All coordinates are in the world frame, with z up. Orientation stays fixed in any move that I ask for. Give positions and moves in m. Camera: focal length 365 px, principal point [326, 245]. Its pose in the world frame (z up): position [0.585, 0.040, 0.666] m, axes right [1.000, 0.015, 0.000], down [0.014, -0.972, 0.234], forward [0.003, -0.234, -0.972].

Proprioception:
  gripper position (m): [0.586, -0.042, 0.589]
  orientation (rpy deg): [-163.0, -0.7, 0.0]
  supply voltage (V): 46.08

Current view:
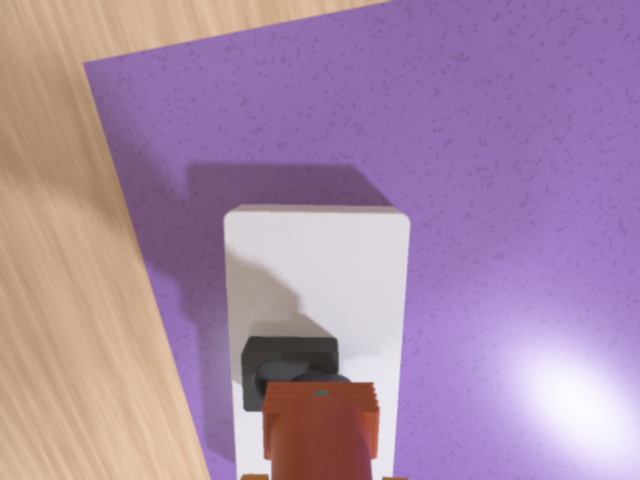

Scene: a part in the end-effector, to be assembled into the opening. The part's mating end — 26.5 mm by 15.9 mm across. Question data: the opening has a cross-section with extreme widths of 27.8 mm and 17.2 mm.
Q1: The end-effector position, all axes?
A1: [0.586, -0.042, 0.589]
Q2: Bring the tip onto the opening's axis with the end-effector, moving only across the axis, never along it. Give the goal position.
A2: [0.574, -0.043, 0.589]
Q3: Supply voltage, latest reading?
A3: 46.08 V
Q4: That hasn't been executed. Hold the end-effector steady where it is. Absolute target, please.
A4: [0.586, -0.042, 0.589]
